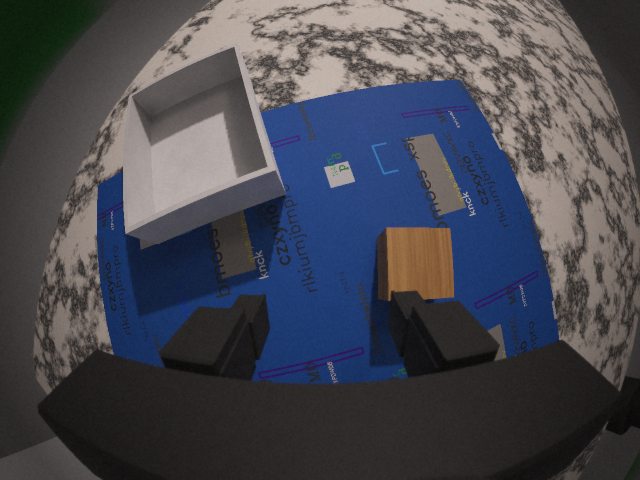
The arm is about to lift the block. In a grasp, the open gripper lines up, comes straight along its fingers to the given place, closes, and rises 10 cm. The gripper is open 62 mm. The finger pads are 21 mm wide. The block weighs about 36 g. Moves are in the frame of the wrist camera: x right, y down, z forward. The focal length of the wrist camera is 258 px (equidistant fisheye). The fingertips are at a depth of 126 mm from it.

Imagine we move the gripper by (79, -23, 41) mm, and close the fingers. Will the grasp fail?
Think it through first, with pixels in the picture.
Open fingertips: (397, 260) and (475, 256)
Their height above the table: 11 mm
Way in: a finger hits the block at (407, 290).
Answer: Yes
